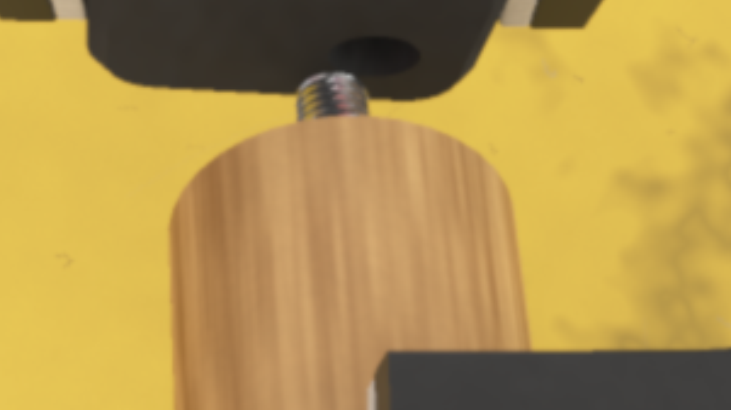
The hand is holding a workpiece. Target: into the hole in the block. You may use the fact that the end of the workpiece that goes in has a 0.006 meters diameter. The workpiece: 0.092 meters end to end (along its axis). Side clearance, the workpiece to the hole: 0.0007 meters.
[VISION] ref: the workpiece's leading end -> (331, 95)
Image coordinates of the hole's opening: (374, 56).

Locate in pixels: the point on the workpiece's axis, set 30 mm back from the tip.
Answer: (356, 399)

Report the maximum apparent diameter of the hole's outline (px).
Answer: 93 px

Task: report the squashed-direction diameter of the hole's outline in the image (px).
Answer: 40 px

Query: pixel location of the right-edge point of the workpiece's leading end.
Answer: (367, 93)

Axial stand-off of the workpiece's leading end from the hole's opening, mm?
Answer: 1.8 mm

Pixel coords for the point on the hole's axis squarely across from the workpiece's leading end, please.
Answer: (374, 77)

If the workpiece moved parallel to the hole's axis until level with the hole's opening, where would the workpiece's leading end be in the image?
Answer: (331, 75)

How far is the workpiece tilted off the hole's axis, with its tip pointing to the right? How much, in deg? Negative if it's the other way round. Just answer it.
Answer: -3

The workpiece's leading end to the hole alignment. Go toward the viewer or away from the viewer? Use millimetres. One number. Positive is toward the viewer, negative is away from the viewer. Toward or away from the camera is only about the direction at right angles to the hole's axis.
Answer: 3.4

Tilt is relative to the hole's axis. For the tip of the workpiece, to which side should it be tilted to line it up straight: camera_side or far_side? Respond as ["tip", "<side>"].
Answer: ["tip", "camera_side"]

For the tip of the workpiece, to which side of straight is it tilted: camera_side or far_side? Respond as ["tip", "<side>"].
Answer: ["tip", "far_side"]
